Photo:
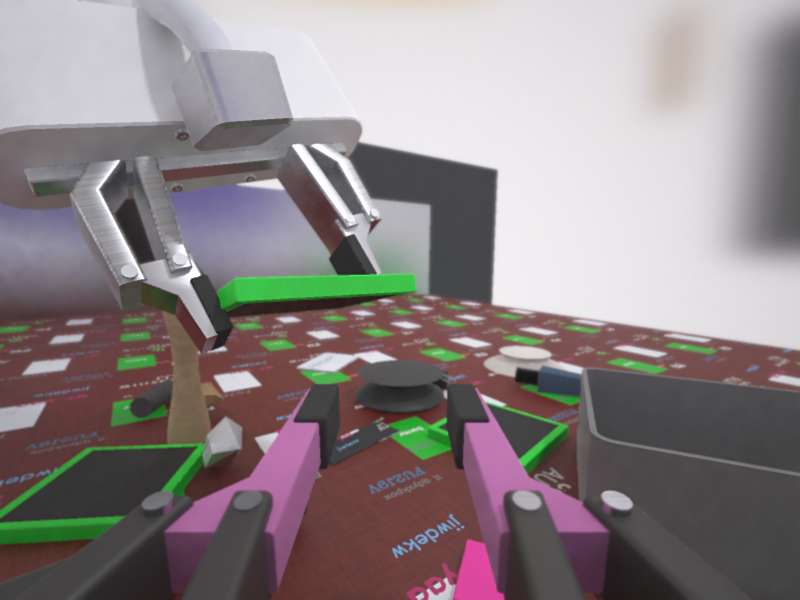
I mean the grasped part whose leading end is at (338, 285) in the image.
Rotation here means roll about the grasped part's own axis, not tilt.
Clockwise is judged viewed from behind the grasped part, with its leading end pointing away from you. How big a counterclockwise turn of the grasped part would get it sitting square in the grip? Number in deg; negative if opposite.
-15.9
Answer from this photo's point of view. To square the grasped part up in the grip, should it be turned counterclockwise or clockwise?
Counterclockwise
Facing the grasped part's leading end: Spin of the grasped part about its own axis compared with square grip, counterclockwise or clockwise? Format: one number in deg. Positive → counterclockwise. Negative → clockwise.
-15.9
